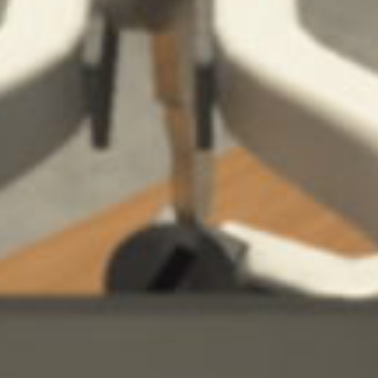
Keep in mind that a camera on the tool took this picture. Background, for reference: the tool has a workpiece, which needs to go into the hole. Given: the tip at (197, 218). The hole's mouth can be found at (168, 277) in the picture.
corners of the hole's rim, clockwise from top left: (177, 243), (199, 253), (159, 314), (136, 303)
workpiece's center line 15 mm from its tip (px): (184, 120)
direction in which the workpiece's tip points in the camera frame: [0.08, 0.80, 0.59]
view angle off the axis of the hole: 33°
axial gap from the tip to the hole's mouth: 5.8 mm
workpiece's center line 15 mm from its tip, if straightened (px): (196, 124)
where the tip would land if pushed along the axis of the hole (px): (197, 250)

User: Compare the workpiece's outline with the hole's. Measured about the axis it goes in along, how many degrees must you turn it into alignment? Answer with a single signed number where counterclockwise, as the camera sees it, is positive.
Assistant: -16 degrees

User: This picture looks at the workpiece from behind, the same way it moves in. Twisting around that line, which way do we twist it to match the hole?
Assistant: Clockwise.

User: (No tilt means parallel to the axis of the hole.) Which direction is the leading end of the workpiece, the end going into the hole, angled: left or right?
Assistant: right

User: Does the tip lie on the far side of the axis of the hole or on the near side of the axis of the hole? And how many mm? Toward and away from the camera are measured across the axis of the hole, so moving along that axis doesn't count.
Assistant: 3.2 mm to the far side

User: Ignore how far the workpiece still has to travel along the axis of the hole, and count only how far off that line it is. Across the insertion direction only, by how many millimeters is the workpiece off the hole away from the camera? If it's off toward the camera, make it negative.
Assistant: +3.2 mm
